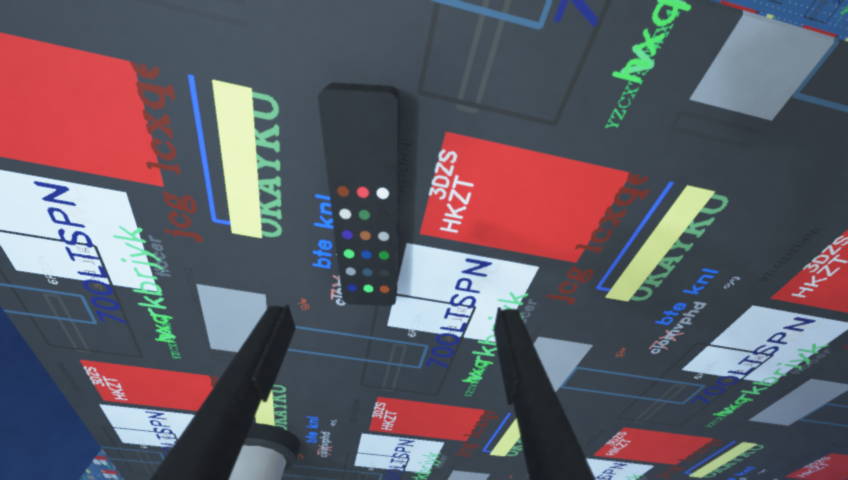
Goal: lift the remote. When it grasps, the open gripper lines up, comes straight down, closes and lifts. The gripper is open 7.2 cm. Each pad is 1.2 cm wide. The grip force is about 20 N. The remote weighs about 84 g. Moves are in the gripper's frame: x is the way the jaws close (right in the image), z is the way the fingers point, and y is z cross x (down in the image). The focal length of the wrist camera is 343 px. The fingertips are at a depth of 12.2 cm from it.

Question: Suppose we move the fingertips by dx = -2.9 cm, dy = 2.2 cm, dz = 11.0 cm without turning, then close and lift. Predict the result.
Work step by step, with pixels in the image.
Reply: Open fingertips: [309, 210] and [418, 211]
Their height above the table: 0.9 cm
Way in: clear.
The fingers overlap it by 0.7 cm from their tips.
Width at the pads: 4.0 cm
Once gripped, the pads press on it head-on.
Weight: about 84 g
Center of mass: [366, 213], 0.3 cm horizontally from the middle of where it's gripped
The pads can hold that.
Answer: It's held firmly, and lifts cleanly.
